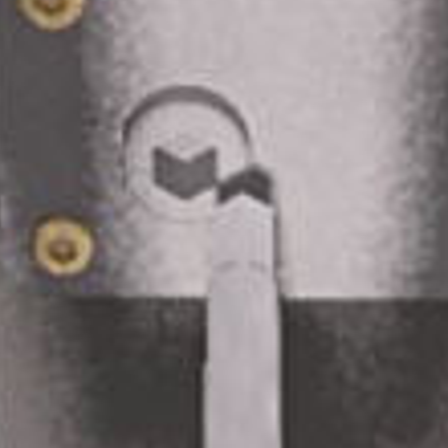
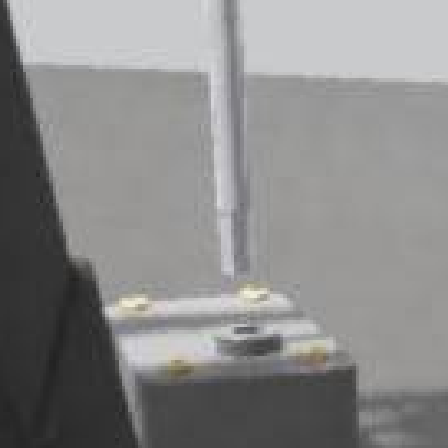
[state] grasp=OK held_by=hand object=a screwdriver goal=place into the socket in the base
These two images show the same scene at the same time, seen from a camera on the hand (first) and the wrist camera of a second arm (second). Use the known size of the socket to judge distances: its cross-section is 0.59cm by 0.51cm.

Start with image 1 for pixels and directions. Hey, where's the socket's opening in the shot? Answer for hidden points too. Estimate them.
[185, 167]

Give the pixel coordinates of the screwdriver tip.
[242, 222]

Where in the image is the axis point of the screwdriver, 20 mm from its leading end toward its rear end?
[242, 375]

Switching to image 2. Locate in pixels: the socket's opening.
[248, 330]

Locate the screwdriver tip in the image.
[239, 273]

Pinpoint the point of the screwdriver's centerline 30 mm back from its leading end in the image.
[227, 73]

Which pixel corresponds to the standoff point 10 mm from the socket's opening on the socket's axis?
[243, 264]

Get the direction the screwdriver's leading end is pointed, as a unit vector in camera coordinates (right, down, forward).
[0.01, 0.95, 0.30]

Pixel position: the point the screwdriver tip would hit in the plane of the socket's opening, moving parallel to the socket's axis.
[242, 324]

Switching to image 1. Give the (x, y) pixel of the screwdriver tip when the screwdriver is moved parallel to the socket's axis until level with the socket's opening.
[241, 167]

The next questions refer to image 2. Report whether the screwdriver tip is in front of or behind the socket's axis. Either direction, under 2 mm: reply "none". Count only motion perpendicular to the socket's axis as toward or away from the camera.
Behind

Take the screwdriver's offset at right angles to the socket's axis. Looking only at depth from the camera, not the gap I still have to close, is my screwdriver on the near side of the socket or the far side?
It's on the far side.

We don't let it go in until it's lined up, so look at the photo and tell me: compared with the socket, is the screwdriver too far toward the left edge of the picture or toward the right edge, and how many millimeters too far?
Toward the left edge, 1 mm

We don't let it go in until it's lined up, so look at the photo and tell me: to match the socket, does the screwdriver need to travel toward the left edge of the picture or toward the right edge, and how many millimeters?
Toward the right edge, 1 mm

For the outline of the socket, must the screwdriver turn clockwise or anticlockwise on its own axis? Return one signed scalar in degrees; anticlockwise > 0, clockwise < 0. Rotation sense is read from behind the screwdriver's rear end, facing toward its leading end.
-1
